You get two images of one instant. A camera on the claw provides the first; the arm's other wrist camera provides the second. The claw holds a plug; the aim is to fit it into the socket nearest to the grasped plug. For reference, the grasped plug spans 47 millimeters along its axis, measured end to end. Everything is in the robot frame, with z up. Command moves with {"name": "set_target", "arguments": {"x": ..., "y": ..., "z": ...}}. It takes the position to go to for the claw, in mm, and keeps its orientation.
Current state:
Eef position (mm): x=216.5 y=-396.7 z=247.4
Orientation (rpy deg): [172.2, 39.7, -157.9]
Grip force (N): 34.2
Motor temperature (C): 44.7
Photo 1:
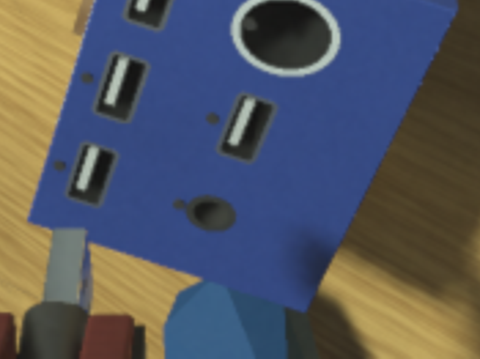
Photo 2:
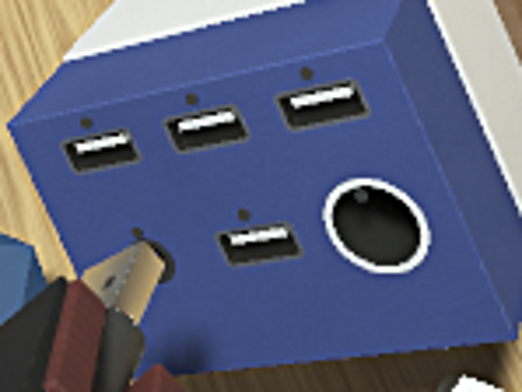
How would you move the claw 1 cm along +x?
{"name": "set_target", "arguments": {"x": 226.5, "y": -396.7, "z": 247.4}}
